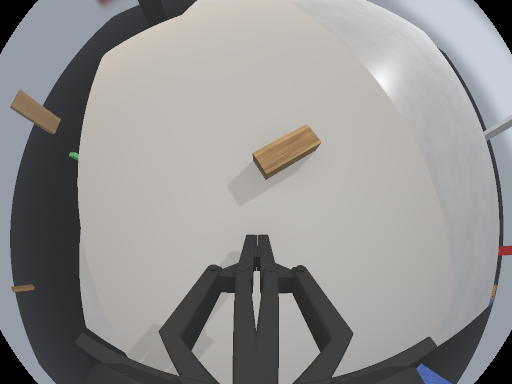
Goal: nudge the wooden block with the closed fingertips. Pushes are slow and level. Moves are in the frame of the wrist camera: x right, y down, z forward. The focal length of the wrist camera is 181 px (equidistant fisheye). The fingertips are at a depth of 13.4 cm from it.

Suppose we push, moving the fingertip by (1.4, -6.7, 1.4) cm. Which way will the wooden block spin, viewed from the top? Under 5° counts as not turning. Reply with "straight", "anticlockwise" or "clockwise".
clockwise

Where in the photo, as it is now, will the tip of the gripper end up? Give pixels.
(273, 156)
